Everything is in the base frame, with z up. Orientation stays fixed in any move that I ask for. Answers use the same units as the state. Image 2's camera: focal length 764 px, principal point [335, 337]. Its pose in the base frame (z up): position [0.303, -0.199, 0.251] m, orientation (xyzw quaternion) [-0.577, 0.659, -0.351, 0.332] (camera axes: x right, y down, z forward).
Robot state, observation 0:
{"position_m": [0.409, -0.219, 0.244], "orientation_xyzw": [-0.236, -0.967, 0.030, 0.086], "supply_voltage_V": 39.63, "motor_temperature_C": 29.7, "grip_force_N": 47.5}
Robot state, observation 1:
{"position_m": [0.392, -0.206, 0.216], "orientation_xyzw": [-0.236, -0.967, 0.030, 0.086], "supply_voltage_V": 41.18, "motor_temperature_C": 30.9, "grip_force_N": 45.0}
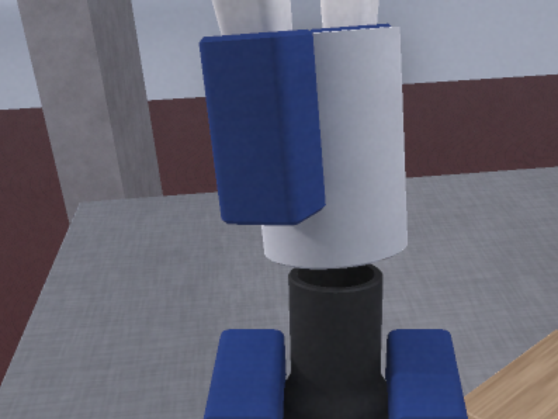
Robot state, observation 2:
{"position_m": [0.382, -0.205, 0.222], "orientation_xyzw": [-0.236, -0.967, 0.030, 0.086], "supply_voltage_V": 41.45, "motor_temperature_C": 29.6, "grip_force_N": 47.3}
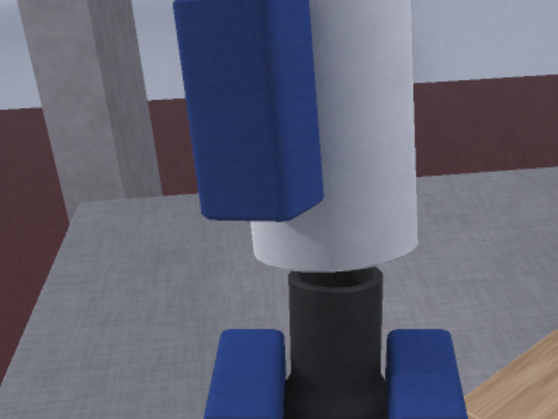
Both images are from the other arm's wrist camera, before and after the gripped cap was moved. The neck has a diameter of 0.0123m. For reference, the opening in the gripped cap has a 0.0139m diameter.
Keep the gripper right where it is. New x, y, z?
[0.382, -0.205, 0.222]
